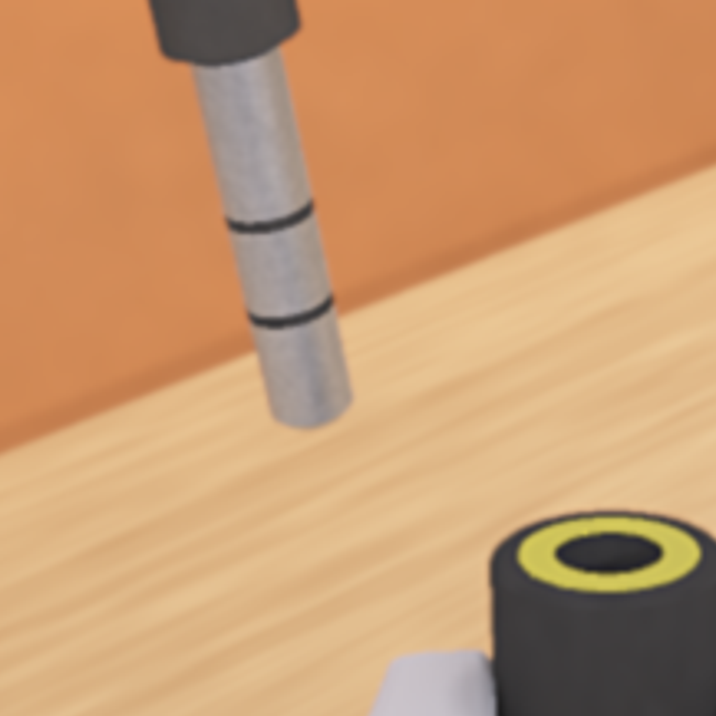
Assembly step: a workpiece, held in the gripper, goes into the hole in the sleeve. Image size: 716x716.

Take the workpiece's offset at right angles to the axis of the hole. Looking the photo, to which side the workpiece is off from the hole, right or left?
Left
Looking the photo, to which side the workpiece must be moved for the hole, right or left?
Right
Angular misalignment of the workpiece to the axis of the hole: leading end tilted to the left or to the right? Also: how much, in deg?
7 deg right
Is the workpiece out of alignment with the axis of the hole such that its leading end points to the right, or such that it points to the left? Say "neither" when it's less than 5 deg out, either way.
Right
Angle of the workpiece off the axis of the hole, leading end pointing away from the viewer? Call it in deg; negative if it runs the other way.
10
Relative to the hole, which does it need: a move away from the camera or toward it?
toward
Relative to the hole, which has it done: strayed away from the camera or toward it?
away
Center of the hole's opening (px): (608, 553)
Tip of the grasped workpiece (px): (314, 415)
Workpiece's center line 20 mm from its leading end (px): (260, 170)
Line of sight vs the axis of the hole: 67 deg
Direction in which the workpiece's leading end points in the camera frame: [0.15, 0.89, 0.44]
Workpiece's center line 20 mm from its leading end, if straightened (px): (299, 152)
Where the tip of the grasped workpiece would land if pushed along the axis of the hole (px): (315, 438)
